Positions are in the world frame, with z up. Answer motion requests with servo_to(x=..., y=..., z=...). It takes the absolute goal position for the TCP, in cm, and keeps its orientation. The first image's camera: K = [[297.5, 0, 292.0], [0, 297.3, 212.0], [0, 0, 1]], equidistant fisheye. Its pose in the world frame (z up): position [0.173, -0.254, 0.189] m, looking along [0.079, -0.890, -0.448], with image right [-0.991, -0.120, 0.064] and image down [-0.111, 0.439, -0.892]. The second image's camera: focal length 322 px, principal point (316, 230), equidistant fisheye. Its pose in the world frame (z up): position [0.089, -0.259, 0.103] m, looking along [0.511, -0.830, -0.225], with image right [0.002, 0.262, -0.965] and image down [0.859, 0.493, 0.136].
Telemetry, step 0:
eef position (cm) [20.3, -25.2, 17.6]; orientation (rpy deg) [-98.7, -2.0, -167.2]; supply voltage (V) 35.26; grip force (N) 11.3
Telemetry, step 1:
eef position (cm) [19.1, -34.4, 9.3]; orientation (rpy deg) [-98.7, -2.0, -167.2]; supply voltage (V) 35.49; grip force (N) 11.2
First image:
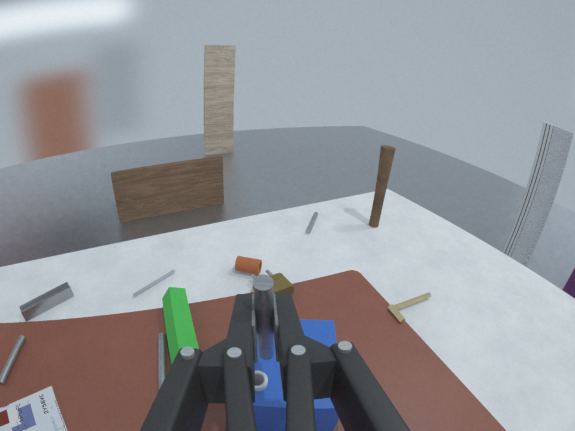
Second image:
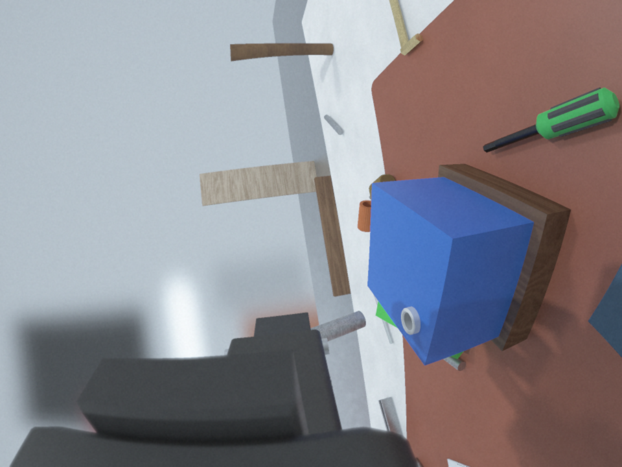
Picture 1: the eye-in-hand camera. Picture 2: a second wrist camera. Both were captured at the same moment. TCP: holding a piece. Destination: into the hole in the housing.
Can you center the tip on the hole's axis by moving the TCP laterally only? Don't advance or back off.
servo_to(x=19.6, y=-34.0, z=9.3)
